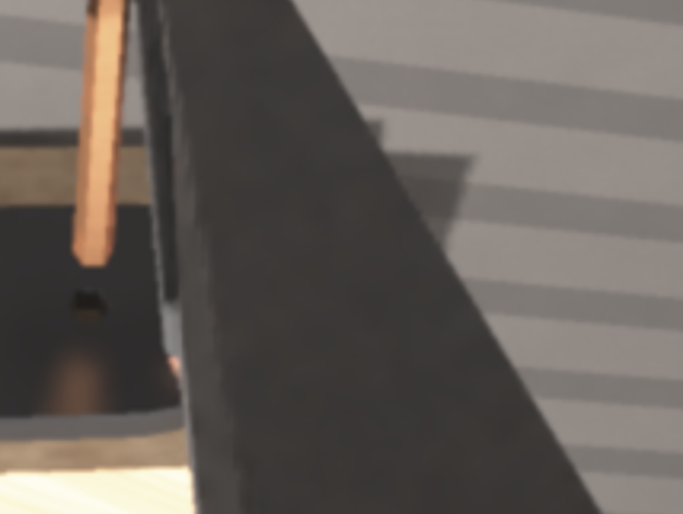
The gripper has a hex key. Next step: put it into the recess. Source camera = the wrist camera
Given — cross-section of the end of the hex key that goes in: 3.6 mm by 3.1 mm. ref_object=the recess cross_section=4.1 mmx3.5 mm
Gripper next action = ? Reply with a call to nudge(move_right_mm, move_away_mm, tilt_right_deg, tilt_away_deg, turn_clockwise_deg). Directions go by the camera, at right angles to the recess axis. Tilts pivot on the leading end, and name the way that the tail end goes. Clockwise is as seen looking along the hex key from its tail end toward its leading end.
nudge(0.0, 0.0, 0, 0, 0)
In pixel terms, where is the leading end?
[92, 251]
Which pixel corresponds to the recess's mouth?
[89, 305]
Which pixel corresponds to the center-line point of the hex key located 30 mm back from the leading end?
[105, 54]
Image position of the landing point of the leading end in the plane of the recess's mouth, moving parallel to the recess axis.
[88, 305]
